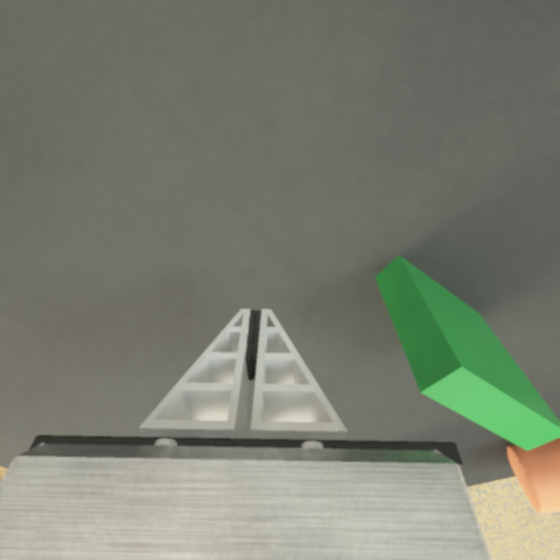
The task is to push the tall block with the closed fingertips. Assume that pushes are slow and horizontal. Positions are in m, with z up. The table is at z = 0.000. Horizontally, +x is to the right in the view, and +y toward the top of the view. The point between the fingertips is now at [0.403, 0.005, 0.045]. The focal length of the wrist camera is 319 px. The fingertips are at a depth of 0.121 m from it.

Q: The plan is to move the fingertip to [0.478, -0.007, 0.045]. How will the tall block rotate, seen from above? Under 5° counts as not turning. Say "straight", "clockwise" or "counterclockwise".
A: clockwise
